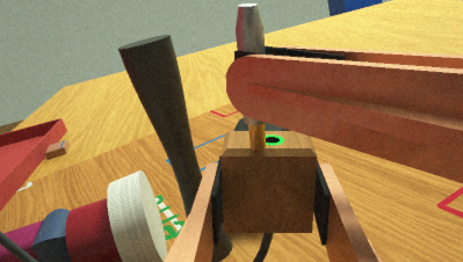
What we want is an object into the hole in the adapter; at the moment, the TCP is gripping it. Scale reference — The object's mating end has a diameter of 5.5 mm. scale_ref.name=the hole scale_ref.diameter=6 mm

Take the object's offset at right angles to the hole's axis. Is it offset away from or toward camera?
Toward
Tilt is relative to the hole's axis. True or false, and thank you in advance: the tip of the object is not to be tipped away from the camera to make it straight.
True
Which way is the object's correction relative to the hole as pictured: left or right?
Right
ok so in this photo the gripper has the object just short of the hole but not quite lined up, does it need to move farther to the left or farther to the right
farther to the right
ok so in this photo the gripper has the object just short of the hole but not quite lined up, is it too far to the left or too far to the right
too far to the left
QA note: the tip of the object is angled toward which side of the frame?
Right
